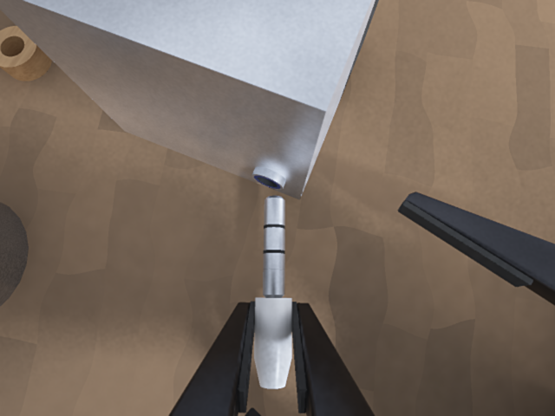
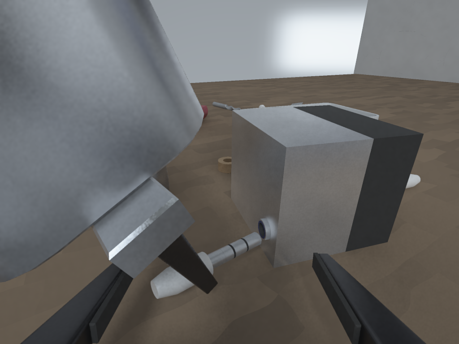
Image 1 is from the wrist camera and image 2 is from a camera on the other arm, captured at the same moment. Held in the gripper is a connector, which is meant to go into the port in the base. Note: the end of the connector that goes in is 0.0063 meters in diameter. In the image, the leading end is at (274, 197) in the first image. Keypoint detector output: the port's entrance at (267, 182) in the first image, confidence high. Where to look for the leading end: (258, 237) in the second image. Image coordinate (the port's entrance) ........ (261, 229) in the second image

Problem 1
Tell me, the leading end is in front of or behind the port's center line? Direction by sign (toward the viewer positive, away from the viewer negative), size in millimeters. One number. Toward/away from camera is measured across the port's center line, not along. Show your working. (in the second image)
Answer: The second image: leading end at (258, 237), port at (261, 229)
The first image: leading end at (274, 197), port at (267, 182)
Let g be the gap along the axis, d the offset away from the second image's camera, and s the offset downward in the second image
s ≈ 3.5 mm
In the second image it looks 2.4 mm out along the axis: 0.94 g + 0.35 d = 2.4
In the first image it looks 4.0 mm across the axis (right is positive): -0.66 d + 0.75 s = 4.0
Solving: g = 3.3 mm, d = -2.1 mm
So: 2.1
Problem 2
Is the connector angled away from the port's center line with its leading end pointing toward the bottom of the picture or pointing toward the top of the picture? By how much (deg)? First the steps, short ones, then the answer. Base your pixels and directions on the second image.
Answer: Leading end at (258, 237)
50 mm back along its center line: (161, 286)
If it were straight, that would be at (150, 258)
The difference has a component of 27.0 px toward the bottom of the picture
At about 2.61 px/mm, that's 27.0 / 2.61 = 10.3 mm
Its back end leans asin(10.3 / 50) = 12° that way, so its leading end points toward the top of the picture
So: up, 12 degrees
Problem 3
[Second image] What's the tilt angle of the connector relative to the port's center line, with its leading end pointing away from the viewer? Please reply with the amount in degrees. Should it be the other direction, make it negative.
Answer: 18
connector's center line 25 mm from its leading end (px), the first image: (273, 280)
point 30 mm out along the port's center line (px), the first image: (227, 274)
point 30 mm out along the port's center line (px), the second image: (201, 240)
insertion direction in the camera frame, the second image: [0.96, -0.12, 0.27]
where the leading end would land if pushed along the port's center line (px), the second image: (264, 236)
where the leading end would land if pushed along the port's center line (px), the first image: (278, 187)
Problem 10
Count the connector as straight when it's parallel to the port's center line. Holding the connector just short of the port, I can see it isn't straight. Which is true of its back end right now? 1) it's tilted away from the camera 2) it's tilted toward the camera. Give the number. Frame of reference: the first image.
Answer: 2
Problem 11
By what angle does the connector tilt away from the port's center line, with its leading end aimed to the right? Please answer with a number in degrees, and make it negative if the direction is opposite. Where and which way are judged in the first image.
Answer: -21
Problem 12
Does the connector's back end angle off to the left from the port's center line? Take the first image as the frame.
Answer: no
